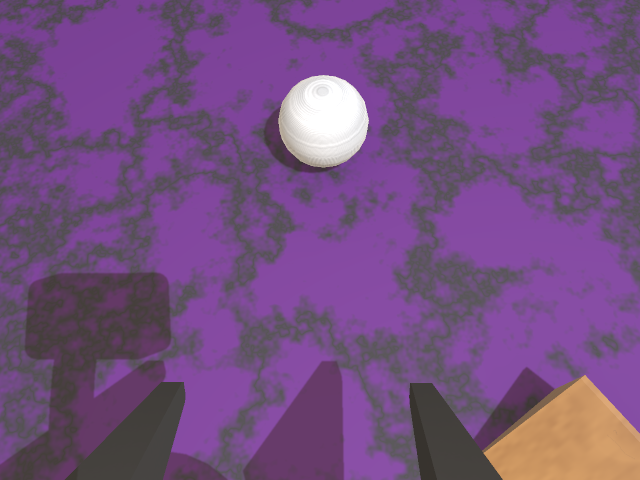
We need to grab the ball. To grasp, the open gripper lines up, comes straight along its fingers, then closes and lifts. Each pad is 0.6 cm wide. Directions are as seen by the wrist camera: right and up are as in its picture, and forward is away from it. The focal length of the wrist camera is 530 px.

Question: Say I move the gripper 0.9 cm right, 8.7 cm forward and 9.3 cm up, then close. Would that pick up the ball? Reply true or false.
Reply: true

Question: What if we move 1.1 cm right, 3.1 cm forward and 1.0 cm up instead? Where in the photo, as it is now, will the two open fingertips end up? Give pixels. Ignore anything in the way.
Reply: (242, 331) and (427, 331)

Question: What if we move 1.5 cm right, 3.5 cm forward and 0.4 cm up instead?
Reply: (256, 346) and (437, 346)

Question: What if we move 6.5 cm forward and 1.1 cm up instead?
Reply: (227, 313) and (381, 313)

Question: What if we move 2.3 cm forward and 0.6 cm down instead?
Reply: (204, 387) and (398, 388)
